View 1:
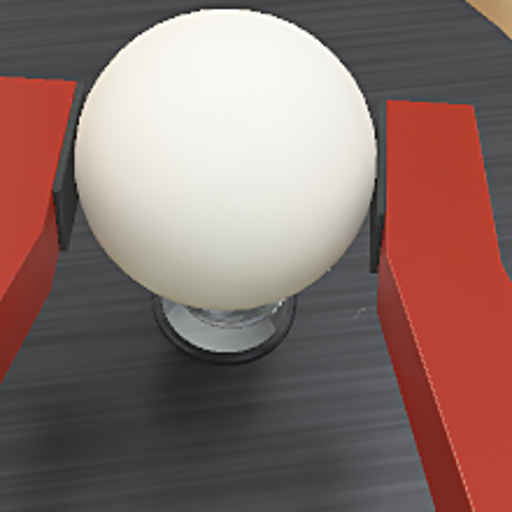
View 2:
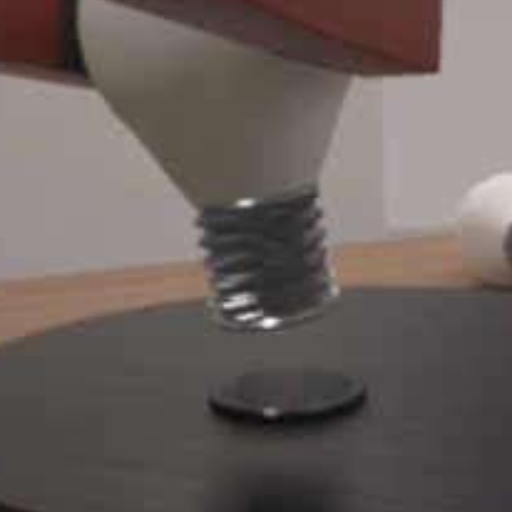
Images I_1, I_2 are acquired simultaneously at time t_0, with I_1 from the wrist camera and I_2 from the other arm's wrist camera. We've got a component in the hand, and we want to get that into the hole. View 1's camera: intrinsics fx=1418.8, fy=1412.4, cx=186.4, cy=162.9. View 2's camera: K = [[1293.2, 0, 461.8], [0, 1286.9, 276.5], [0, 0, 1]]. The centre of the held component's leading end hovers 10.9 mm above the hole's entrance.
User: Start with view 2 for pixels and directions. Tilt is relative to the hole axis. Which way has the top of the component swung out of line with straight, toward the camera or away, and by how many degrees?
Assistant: Toward the camera, 3°

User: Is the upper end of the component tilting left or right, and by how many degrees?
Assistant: Left, 8 degrees

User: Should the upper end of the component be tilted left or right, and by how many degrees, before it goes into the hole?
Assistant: Right, 8 degrees

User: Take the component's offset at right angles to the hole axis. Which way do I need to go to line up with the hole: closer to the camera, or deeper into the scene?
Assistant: Deeper into the scene.
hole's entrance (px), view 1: (224, 294)
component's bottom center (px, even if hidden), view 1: (231, 272)
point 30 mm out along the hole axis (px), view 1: (238, 188)
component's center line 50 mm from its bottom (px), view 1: (222, 110)
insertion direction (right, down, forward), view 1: [-0.04, 0.53, 0.85]
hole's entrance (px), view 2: (288, 386)
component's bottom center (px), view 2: (277, 311)
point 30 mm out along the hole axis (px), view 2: (280, 165)
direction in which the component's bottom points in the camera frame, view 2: [0.14, 0.95, 0.28]
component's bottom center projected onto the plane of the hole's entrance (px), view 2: (280, 391)
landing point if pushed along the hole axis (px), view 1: (226, 307)

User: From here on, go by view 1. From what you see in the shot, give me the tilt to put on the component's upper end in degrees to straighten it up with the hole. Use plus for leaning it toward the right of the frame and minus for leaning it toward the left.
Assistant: 4°

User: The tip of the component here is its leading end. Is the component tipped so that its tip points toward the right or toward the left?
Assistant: Its tip points toward the right.

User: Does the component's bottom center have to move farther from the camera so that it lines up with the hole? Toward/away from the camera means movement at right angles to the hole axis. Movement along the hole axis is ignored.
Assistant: yes
